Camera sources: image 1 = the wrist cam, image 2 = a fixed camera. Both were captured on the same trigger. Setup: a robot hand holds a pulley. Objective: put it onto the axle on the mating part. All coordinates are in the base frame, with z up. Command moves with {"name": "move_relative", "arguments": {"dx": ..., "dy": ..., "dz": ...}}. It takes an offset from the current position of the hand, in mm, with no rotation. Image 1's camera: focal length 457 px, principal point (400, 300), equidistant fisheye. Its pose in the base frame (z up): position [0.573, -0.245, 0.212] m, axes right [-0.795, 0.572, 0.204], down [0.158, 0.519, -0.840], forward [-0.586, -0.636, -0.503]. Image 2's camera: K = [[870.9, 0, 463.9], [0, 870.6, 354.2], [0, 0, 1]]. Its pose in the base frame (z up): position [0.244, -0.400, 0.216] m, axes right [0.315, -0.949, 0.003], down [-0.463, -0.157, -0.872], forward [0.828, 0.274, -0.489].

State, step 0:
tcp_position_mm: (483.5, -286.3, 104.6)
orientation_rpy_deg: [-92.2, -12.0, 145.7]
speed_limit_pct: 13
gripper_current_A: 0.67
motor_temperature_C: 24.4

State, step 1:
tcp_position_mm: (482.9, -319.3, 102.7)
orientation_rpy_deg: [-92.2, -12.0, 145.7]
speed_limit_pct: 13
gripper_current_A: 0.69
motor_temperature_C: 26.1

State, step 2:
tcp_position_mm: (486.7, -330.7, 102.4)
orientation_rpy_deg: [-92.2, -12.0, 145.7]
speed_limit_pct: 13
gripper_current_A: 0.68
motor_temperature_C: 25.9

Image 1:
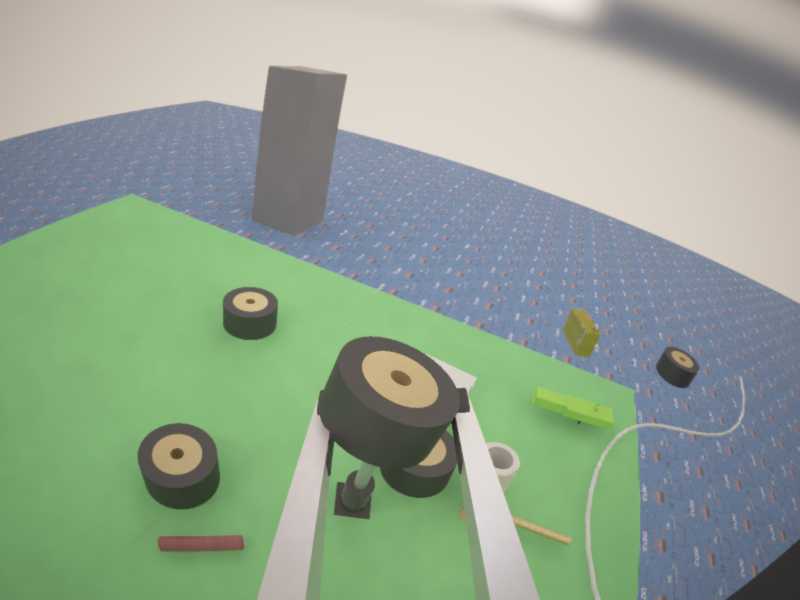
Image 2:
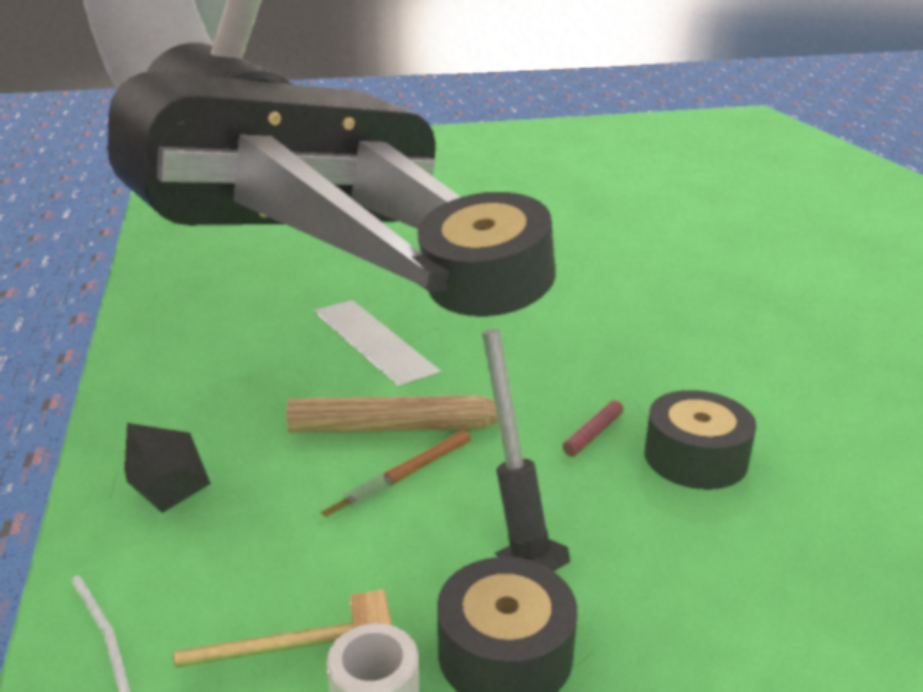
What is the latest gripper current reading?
0.68 A

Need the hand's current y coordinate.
-330.7

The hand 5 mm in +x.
{"name": "move_relative", "arguments": {"dx": 5.0, "dy": 0.0, "dz": 0.0}}
